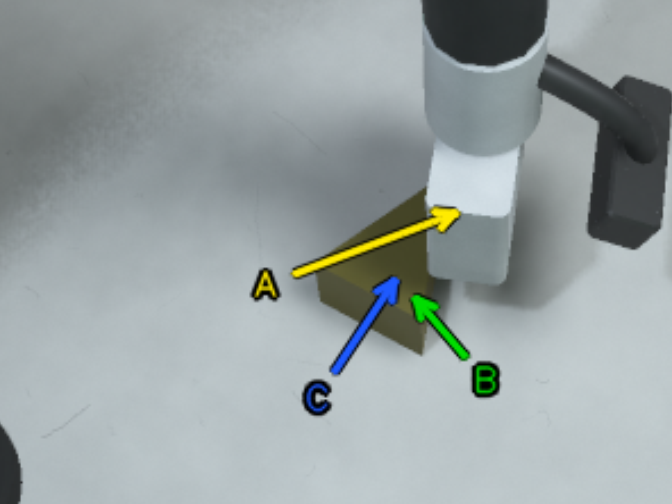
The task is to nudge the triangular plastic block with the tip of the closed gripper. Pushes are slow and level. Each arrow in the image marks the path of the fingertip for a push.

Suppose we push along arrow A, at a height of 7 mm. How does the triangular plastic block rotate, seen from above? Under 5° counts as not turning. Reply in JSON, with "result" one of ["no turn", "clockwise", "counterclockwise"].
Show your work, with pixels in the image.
The push goes from (295, 273) to (454, 213).
In the image, it goes mostly right.
The center of mass is at (395, 270). Projected to the push's height, it's at (396, 283).
The push's line passes above the center of mass.
Pushing right, above the center of mass, turns it clockwise.
Answer: {"result": "clockwise"}
